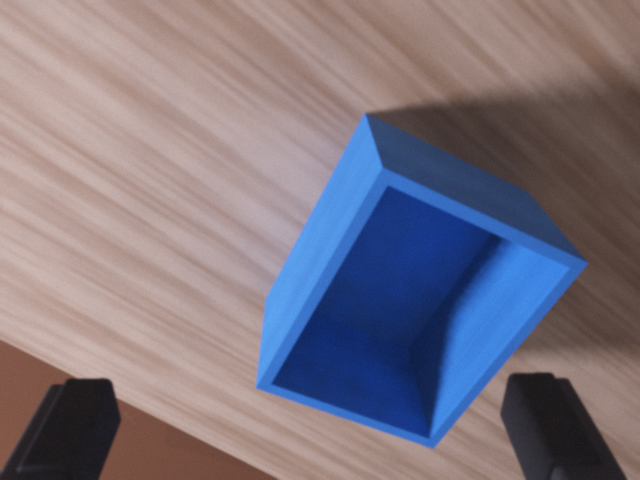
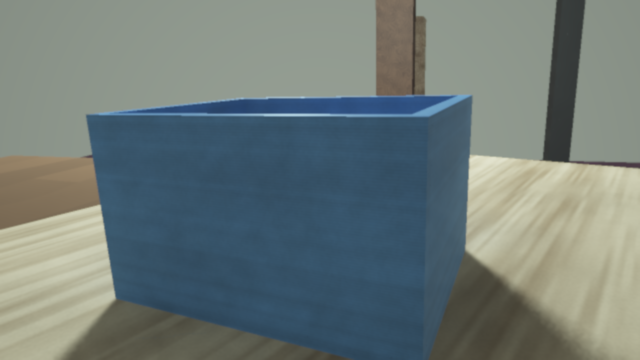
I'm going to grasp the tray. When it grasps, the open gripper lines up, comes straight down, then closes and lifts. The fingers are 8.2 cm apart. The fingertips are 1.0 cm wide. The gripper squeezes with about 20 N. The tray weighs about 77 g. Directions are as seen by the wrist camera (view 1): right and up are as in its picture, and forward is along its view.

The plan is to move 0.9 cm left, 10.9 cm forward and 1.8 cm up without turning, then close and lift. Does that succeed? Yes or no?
Yes

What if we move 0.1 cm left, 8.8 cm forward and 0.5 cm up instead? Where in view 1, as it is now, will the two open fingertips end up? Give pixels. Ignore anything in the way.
[202, 317] and [422, 315]

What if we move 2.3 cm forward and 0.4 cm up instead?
[151, 358] and [472, 354]
